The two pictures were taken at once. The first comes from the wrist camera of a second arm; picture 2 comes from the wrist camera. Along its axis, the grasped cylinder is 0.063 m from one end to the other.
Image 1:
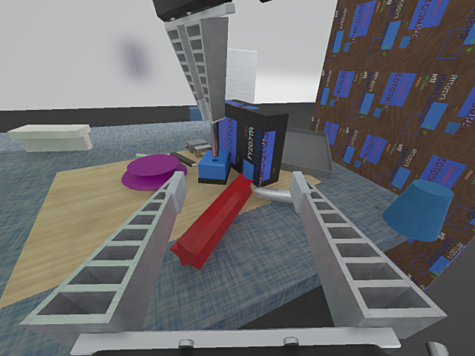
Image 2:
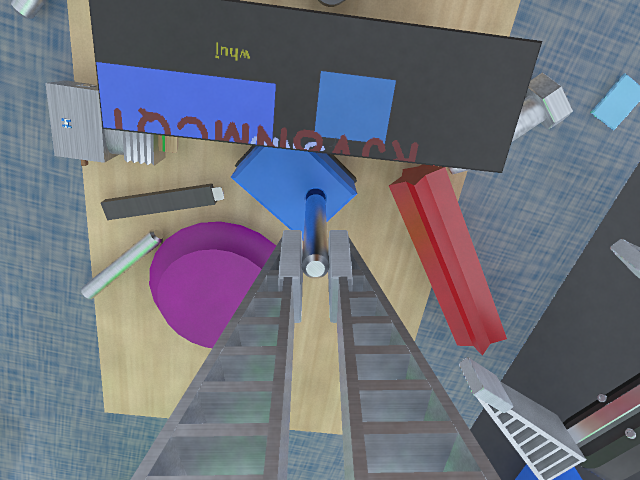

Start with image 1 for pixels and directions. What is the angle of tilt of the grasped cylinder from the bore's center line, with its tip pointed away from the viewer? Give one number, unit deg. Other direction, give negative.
0
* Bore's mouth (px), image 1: (215, 160)
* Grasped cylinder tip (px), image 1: (215, 156)
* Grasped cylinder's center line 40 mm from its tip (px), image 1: (214, 127)
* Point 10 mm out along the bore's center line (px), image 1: (215, 153)
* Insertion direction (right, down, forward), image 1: [-0.04, 0.87, 0.49]
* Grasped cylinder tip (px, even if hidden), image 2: (315, 202)
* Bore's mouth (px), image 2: (315, 198)
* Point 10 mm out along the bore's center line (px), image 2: (315, 205)
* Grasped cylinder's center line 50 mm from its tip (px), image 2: (315, 251)
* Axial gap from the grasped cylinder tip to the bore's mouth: 5.8 mm
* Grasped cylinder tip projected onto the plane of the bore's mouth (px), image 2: (315, 198)
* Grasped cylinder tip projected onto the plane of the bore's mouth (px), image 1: (215, 160)
